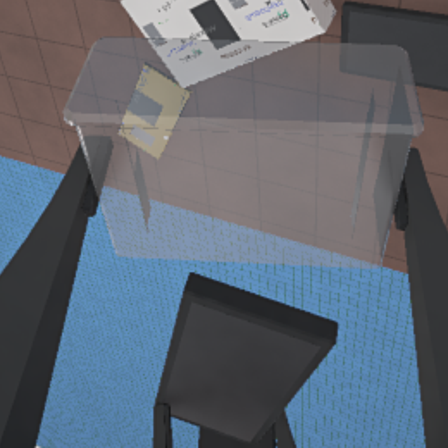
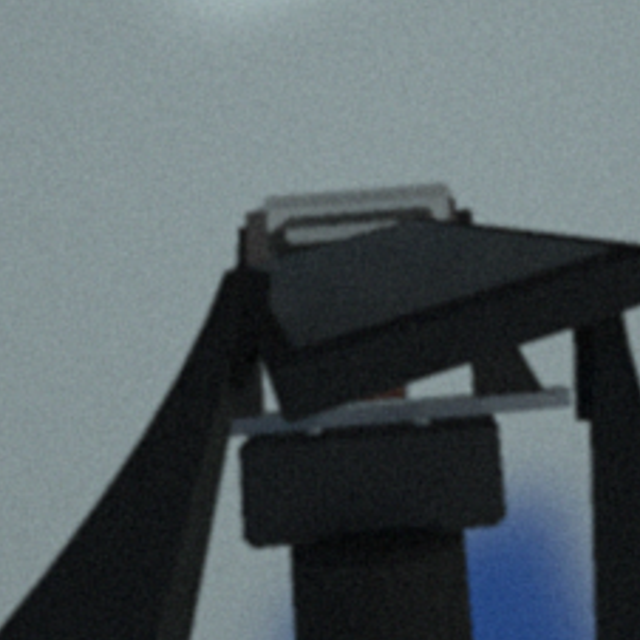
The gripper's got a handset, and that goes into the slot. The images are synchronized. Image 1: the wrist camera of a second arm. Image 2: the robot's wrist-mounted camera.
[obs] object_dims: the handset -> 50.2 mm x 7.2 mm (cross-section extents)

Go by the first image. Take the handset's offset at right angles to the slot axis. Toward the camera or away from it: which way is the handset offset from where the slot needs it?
Away
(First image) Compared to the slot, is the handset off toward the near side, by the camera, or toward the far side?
Toward the far side, 1.6 mm.
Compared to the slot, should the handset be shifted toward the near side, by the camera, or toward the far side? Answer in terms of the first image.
Toward the near side, 1.6 mm.
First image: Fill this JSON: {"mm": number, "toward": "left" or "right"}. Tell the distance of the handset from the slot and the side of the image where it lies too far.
{"mm": 2.9, "toward": "right"}
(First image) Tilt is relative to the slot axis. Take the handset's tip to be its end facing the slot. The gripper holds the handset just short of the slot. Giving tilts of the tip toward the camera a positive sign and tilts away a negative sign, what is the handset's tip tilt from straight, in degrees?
+4°
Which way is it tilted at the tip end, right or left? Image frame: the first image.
right
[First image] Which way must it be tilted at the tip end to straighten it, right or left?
left
